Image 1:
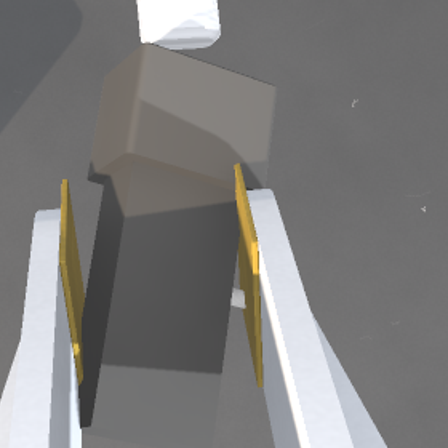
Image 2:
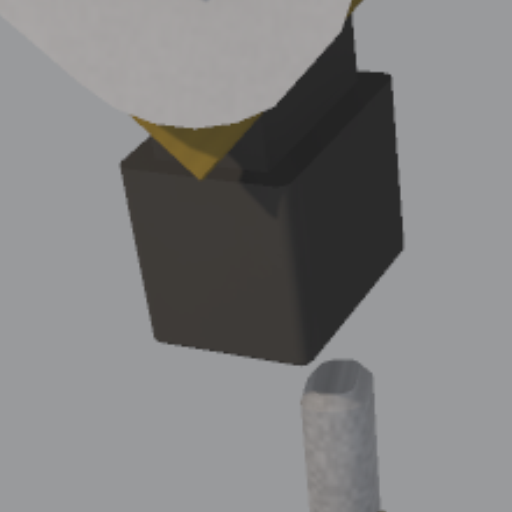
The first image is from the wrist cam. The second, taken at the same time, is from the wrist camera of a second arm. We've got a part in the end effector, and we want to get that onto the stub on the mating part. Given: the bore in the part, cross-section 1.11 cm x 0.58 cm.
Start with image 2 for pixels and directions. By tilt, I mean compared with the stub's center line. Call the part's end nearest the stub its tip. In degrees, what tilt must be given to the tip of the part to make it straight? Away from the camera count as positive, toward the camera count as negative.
-13°

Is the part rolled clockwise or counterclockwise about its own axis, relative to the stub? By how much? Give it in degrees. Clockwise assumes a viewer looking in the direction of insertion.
clockwise, 21°

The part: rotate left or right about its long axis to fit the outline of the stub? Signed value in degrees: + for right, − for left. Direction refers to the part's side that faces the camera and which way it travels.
21

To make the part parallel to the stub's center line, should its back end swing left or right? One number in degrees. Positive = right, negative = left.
2

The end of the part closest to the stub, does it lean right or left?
It leans right.

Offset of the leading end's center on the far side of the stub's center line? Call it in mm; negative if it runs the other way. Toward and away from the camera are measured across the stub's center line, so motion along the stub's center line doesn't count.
0.5

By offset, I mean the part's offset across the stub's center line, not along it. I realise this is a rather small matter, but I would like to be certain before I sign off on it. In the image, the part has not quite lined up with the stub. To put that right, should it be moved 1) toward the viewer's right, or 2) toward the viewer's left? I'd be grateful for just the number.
1

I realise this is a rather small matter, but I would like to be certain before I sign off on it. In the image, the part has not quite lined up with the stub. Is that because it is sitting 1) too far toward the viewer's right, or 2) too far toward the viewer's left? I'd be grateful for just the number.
2

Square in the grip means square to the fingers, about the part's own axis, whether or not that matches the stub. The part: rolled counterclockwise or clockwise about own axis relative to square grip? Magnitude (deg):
clockwise, 27°
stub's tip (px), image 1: (181, 43)
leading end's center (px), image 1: (189, 81)
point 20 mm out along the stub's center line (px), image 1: (196, 186)
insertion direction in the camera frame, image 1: [-0.09, -0.97, 0.24]
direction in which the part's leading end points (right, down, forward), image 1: [0.15, -0.95, 0.26]
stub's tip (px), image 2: (336, 376)
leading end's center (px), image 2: (282, 293)
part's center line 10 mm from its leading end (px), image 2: (266, 175)
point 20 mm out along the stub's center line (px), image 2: (319, 121)
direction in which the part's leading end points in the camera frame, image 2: [0.10, 0.74, 0.67]
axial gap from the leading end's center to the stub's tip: 7.0 mm
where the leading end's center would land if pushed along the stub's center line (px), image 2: (289, 377)
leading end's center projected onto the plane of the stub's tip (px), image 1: (184, 31)

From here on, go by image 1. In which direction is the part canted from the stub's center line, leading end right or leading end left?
right

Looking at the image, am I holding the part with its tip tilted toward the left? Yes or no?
No
